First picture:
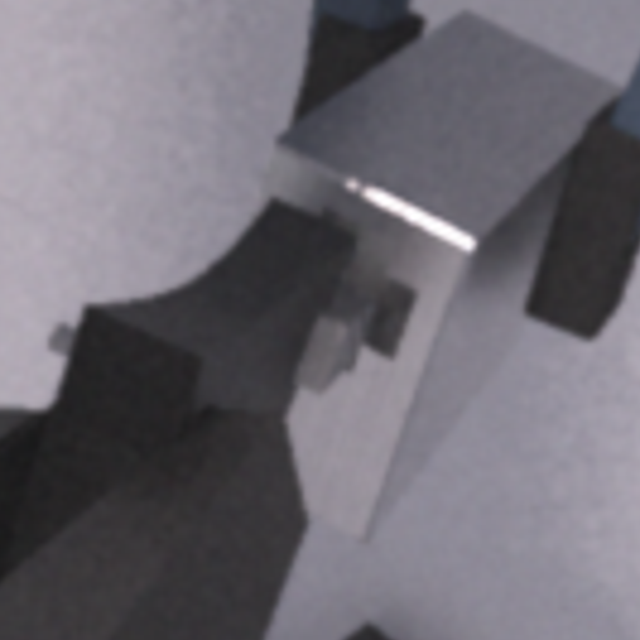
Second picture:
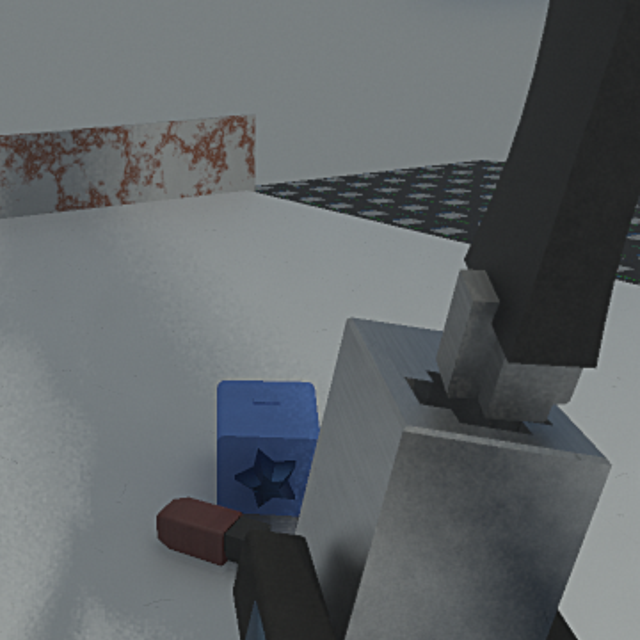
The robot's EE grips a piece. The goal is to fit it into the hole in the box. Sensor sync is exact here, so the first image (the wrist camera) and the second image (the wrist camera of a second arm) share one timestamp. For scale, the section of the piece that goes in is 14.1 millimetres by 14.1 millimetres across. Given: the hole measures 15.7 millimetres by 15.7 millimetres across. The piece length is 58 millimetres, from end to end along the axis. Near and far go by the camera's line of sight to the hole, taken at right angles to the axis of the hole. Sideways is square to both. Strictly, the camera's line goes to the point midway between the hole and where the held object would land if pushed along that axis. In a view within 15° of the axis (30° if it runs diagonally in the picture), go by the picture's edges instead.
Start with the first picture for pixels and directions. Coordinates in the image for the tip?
x=304, y=297
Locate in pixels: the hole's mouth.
x=337, y=291
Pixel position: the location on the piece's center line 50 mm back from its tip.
x=132, y=446
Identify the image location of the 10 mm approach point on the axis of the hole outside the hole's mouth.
x=292, y=335
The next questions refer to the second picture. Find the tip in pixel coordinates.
x=498, y=383
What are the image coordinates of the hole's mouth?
x=475, y=400
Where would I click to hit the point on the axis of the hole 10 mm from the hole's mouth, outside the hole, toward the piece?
x=498, y=326
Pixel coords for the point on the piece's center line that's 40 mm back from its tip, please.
x=602, y=72
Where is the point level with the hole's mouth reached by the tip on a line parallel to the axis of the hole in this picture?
x=493, y=401
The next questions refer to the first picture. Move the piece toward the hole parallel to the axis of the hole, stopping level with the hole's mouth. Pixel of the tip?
x=314, y=287
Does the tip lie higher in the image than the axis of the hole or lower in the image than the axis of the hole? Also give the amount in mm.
Higher, 1.9 mm
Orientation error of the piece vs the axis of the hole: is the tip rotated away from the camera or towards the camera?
Away
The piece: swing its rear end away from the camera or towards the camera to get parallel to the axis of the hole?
Away
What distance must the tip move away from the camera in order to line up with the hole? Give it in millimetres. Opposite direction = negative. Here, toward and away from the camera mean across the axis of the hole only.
-1.7
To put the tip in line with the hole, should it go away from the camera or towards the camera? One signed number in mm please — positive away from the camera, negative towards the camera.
-1.7
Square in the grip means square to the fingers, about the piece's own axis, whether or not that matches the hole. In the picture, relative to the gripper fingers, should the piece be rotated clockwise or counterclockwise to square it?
It should be rotated counterclockwise.
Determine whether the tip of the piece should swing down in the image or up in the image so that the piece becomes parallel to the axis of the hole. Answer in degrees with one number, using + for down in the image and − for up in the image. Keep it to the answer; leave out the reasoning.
-1
